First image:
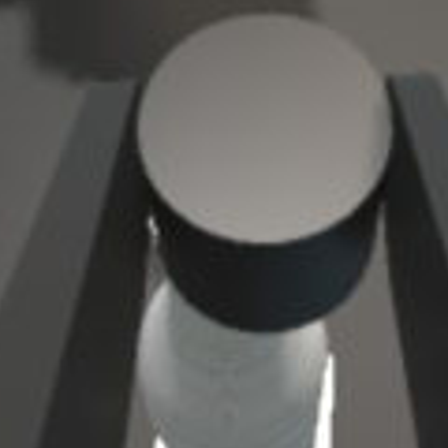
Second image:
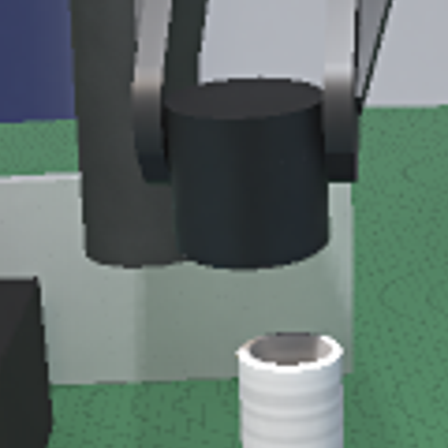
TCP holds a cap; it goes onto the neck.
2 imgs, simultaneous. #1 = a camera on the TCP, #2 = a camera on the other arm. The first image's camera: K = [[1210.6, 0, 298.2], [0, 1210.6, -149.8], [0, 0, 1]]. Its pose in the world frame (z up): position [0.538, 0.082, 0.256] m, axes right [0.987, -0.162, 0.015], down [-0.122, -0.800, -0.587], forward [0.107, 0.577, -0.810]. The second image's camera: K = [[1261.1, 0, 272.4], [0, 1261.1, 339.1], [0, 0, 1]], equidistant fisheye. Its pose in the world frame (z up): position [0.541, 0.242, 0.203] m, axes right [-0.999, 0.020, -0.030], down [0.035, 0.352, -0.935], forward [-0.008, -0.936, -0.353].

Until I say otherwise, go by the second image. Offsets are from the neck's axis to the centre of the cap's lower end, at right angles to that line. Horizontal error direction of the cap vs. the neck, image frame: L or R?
L
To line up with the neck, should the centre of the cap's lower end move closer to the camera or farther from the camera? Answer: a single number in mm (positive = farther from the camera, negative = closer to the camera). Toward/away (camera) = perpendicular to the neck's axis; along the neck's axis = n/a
-5.2
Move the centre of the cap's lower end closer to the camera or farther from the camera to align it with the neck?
closer
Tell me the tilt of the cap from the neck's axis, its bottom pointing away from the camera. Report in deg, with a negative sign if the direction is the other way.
5
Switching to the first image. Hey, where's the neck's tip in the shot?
[216, 212]
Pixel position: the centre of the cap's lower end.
[266, 224]
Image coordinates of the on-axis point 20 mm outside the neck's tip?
[205, 115]
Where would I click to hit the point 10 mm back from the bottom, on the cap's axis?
[265, 162]
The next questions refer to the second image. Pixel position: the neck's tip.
[289, 349]
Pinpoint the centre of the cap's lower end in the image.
[252, 241]
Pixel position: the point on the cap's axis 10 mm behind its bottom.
[247, 152]
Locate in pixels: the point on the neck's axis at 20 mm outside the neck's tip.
[284, 164]
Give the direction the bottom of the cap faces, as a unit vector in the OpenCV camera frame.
[0.05, 0.90, 0.43]
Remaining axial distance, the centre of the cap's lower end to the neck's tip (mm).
10.5 mm
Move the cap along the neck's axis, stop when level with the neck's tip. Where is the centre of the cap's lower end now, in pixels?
[256, 333]
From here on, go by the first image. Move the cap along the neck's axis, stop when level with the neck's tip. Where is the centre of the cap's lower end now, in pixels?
[267, 267]
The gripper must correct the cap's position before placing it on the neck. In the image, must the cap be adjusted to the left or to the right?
To the left
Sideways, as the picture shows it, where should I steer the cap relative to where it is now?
Further left
